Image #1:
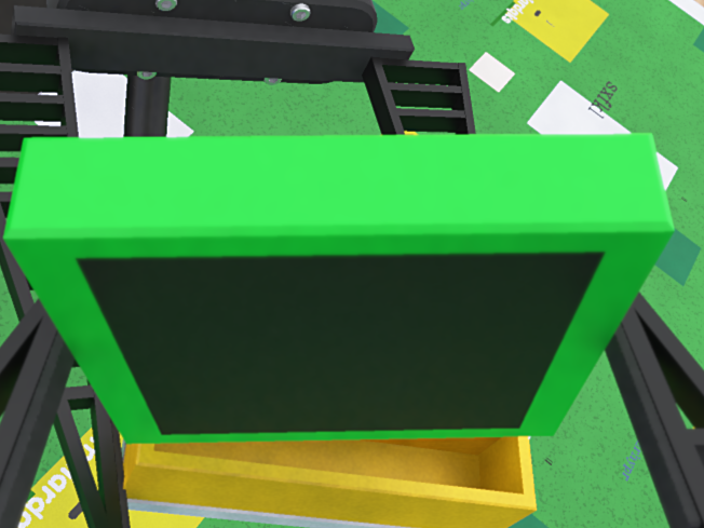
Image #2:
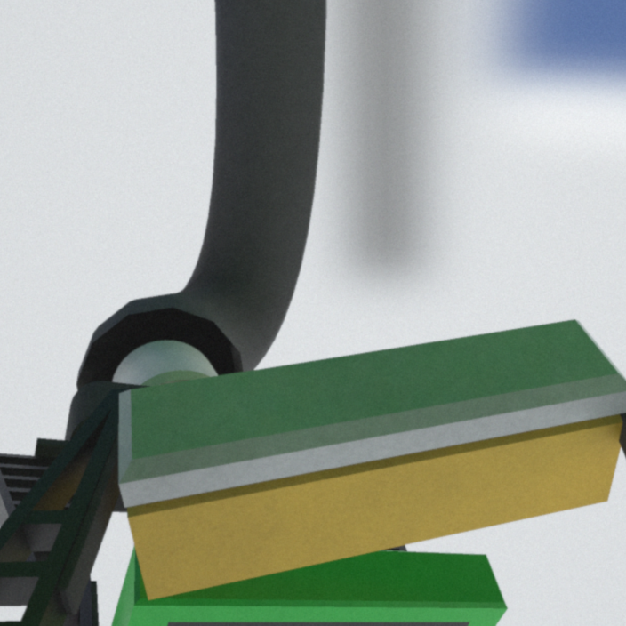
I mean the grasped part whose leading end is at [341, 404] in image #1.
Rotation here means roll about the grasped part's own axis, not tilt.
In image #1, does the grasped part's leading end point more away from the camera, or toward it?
Away
